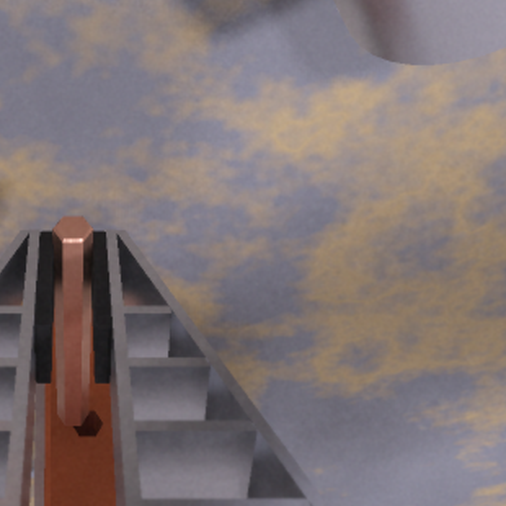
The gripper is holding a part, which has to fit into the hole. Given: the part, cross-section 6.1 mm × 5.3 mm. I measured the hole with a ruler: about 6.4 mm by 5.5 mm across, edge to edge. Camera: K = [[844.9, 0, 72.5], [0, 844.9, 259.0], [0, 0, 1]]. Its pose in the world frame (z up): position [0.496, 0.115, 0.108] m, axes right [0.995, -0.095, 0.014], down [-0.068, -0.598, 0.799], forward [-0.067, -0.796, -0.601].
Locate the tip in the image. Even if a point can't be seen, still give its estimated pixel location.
(72, 414)

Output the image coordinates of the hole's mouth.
(87, 423)

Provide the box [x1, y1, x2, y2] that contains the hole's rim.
[72, 410, 102, 436]

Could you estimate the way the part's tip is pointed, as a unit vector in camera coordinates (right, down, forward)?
[0.00, 0.66, 0.75]

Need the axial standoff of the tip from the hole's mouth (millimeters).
2.2 mm

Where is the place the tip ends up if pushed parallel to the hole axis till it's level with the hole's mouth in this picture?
(72, 420)

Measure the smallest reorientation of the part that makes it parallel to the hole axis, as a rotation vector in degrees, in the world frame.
[4, -1, -2]

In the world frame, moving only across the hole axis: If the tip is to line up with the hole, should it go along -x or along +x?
+x

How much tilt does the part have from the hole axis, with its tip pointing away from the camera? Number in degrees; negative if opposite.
-4.0

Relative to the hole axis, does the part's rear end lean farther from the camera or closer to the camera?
Farther

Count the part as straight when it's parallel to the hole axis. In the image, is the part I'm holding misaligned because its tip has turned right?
Yes

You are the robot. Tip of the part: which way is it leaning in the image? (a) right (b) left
a

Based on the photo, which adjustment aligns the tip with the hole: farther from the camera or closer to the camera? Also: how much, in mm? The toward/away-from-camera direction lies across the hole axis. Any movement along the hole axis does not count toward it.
Closer, 0.5 mm

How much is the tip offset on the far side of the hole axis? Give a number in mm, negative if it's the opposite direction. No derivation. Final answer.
0.5

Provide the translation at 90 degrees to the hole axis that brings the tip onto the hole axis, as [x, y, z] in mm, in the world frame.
[2.9, -0.4, 0.8]

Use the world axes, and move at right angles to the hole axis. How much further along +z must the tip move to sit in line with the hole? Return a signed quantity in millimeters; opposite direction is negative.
0.8
